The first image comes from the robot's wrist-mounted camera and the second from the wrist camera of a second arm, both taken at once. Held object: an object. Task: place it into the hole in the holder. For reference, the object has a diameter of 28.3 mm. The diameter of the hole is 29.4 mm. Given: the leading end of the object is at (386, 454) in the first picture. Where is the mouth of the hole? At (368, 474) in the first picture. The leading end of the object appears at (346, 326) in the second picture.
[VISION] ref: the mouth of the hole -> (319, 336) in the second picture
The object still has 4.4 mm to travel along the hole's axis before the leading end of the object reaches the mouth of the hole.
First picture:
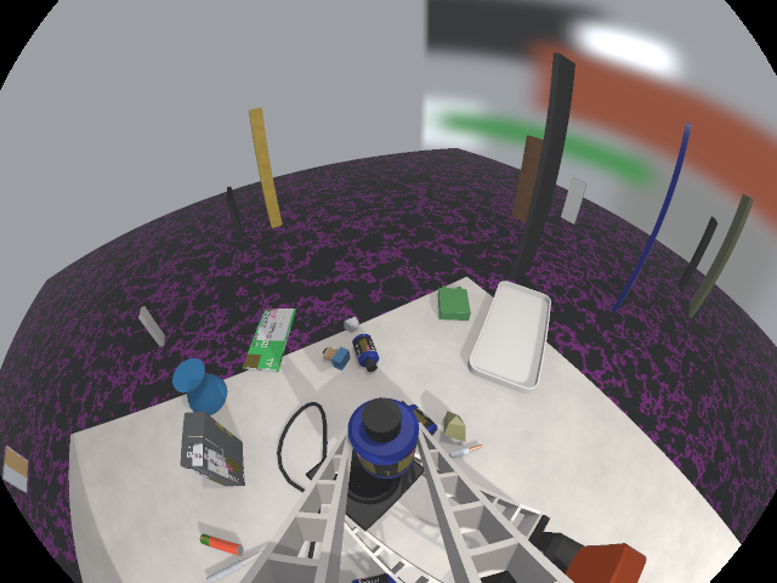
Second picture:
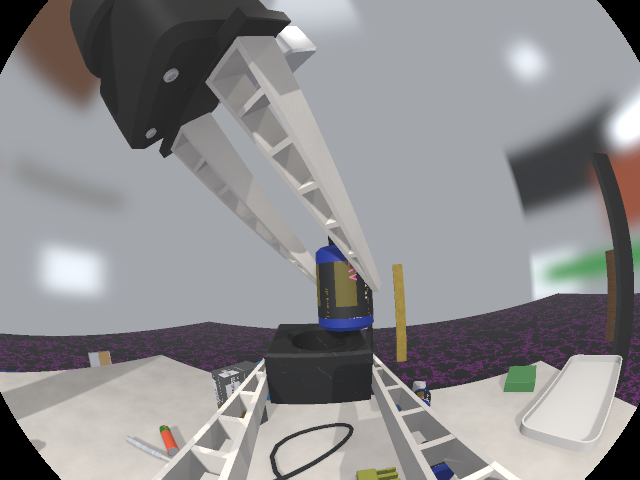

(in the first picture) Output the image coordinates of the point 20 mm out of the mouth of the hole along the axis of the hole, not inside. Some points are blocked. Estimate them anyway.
(370, 471)

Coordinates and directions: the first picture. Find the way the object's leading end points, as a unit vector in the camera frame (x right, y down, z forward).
[0.01, 0.79, 0.62]

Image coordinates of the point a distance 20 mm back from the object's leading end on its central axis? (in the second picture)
(344, 288)

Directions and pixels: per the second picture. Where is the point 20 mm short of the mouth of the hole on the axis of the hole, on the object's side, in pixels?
(318, 299)

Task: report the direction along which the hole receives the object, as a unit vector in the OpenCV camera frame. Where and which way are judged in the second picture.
[0.03, 1.00, -0.07]

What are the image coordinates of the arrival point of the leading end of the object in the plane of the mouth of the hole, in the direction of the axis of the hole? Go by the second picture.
(346, 334)

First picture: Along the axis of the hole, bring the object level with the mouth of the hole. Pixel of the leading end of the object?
(385, 455)

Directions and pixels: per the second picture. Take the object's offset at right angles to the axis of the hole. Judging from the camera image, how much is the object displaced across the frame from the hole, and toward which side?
14 mm toward the right

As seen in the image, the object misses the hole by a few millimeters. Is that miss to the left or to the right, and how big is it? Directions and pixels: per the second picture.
To the right, 14 mm

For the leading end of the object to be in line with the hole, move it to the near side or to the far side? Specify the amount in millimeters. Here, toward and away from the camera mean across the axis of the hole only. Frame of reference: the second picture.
2 mm to the near side

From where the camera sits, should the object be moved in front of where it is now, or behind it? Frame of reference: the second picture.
in front

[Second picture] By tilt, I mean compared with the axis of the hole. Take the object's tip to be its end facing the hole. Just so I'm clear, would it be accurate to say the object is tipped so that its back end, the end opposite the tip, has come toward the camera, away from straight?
No

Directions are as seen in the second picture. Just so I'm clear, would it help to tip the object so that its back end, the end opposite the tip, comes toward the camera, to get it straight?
Yes

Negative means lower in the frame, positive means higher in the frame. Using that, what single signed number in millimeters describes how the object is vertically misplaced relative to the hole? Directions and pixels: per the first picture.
+11 mm

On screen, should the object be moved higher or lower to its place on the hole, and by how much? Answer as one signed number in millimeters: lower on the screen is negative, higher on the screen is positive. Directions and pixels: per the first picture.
-11 mm
